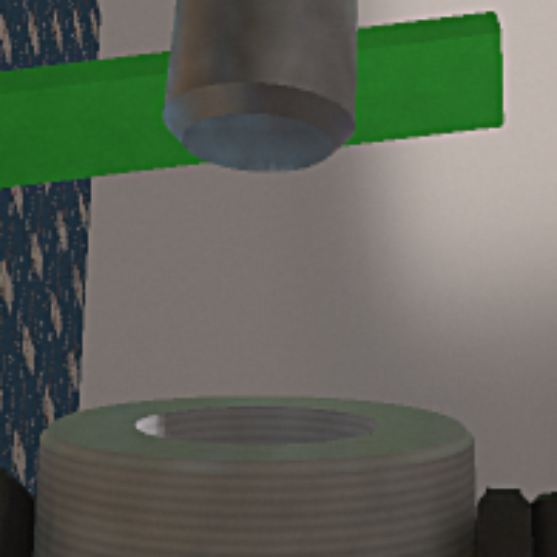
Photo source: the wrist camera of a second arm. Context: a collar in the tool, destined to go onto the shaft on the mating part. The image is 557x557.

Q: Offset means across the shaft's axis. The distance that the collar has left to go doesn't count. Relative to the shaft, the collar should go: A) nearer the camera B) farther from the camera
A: A
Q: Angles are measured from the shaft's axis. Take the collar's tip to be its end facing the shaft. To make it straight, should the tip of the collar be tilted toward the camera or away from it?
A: The tip should be tilted 20° away from the camera.
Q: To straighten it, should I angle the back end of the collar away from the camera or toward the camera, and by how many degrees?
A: Toward the camera, 20 degrees
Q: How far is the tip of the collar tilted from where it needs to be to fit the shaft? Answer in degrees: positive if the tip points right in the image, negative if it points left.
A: -3°
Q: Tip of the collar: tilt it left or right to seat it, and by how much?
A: Right by 3°
